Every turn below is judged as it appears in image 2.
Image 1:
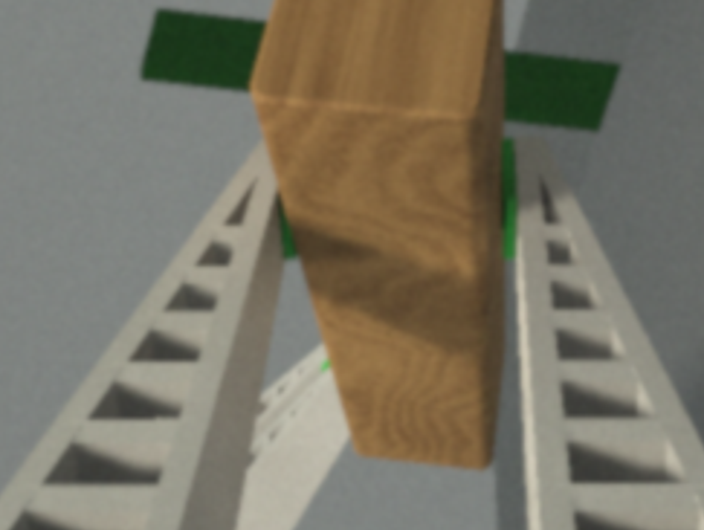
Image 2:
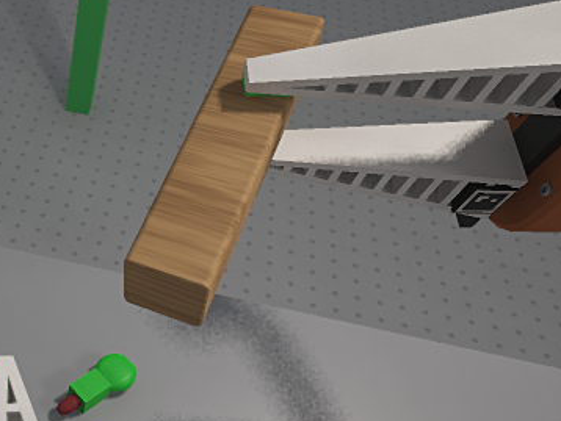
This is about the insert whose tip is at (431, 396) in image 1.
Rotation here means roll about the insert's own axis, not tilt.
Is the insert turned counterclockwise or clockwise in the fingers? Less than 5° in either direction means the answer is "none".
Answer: counterclockwise
